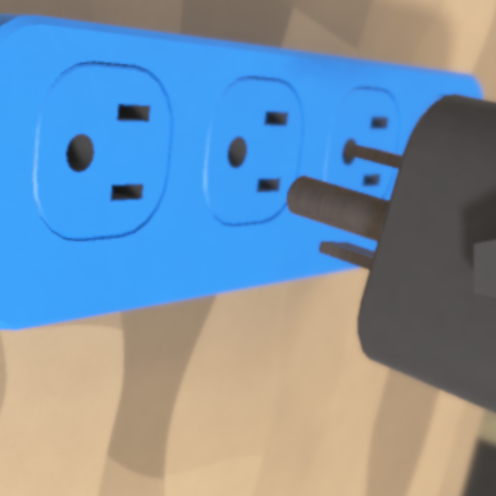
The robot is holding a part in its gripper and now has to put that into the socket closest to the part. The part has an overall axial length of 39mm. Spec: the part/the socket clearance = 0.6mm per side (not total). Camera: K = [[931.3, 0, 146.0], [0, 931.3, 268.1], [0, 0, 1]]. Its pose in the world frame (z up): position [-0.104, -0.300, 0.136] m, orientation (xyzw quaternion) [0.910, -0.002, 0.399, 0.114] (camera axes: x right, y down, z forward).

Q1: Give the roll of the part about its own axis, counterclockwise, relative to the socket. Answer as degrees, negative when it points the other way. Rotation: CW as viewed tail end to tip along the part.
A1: -5

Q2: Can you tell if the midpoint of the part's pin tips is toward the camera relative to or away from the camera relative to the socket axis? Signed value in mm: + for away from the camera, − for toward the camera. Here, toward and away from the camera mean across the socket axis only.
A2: -3.2

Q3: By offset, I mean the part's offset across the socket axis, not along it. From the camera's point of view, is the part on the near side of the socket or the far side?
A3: The near side.

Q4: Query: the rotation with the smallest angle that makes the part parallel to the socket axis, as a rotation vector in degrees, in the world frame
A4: [-6, 1, 0]

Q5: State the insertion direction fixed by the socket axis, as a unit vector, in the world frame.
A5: [0.00, 0.00, -1.00]

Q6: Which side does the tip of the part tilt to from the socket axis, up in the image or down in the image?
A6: up

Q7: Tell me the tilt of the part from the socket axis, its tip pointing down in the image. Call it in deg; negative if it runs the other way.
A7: -6

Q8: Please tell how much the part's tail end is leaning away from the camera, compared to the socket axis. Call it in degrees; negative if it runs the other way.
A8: -1

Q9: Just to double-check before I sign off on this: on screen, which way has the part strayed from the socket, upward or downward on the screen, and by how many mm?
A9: Downward, 0.7 mm

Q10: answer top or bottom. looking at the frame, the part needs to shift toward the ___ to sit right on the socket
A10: top

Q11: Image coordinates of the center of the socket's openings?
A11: (107, 153)

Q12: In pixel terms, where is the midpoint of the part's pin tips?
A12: (322, 196)

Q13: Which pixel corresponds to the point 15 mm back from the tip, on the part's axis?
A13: (430, 230)

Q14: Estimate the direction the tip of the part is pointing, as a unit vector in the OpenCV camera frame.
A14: [-0.70, -0.30, 0.65]

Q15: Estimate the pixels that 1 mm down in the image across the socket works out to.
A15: 6.4

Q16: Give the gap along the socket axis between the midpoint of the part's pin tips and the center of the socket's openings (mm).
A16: 41.6 mm

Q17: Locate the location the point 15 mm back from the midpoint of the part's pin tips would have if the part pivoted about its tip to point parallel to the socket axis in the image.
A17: (434, 217)

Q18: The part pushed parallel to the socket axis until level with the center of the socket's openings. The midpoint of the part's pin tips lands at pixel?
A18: (92, 154)
